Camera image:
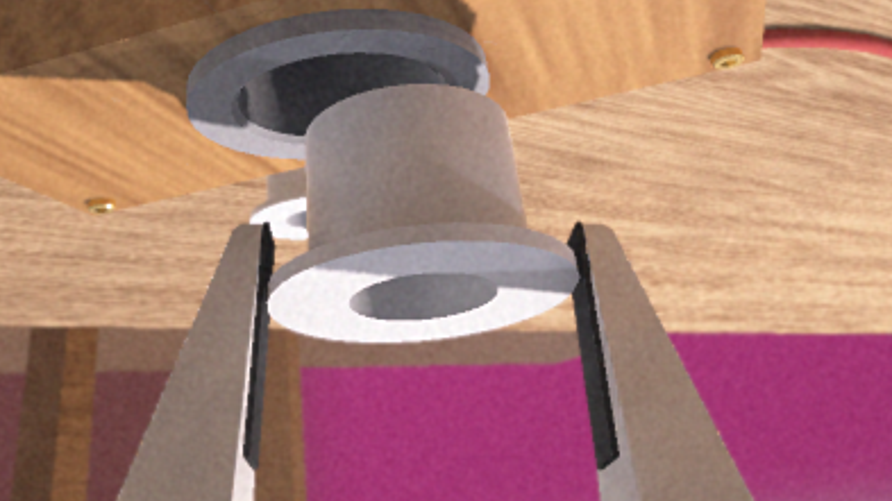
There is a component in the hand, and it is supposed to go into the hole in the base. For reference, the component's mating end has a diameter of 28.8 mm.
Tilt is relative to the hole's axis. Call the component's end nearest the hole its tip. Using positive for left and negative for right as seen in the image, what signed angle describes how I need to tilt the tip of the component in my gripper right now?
2°

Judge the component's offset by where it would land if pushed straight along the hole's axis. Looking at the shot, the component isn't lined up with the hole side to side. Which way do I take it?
Left

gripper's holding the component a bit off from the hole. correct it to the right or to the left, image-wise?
to the left

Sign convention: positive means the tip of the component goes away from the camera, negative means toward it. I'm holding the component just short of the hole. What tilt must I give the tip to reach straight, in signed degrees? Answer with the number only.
-5

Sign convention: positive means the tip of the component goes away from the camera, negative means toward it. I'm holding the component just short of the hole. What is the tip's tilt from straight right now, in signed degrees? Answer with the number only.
5
